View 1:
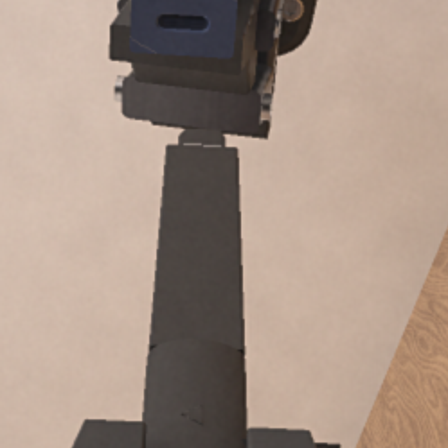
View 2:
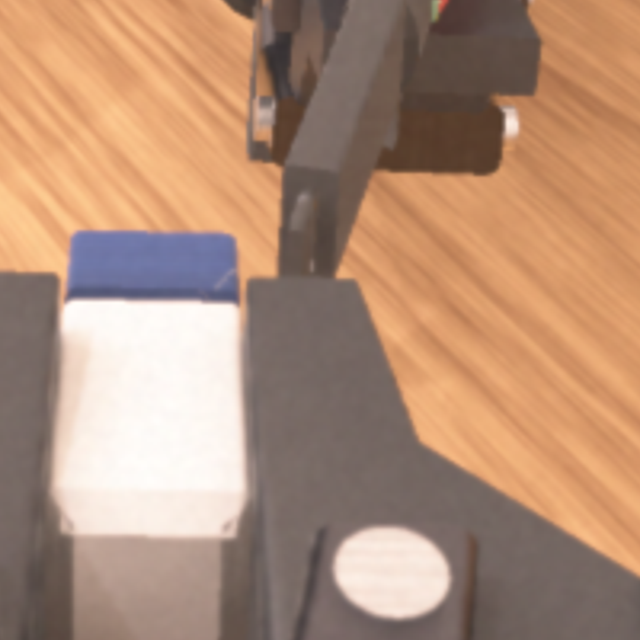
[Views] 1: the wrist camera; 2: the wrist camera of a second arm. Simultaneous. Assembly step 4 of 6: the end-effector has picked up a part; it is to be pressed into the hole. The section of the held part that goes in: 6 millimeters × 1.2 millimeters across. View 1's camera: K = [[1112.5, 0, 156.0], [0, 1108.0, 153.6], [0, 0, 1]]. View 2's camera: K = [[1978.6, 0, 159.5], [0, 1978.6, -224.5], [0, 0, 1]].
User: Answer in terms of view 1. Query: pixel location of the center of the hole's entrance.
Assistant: (183, 23)
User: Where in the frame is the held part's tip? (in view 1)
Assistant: (202, 132)
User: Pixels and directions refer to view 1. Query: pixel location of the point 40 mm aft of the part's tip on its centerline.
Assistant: (195, 389)
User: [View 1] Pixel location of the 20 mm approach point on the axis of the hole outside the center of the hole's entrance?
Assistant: (176, 81)
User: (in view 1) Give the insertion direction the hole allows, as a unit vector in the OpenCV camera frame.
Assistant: [0.06, -0.45, 0.89]
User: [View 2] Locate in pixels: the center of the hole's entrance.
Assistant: (151, 341)
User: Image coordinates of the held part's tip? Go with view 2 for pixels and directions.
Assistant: (294, 263)
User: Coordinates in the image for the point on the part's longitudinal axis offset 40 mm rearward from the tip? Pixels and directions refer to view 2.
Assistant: (383, 28)
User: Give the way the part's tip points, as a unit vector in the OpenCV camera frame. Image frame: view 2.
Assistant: [-0.25, 0.26, -0.93]
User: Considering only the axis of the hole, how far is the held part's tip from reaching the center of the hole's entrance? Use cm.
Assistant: 1.5 cm
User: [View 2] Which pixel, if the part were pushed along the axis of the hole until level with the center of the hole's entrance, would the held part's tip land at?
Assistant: (308, 397)
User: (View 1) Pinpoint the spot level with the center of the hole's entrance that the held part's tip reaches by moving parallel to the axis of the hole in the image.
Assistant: (204, 86)
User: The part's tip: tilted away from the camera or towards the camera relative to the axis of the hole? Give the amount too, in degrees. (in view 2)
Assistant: towards, 2 degrees
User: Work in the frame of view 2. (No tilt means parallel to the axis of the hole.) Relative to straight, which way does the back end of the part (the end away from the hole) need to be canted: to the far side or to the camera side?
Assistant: Camera side
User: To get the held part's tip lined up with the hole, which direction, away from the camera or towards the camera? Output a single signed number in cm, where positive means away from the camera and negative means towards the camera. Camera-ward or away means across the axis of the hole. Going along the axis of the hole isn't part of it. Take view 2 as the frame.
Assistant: -0.4
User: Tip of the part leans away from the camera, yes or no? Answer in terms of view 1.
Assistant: No
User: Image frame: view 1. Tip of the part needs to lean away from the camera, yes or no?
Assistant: Yes
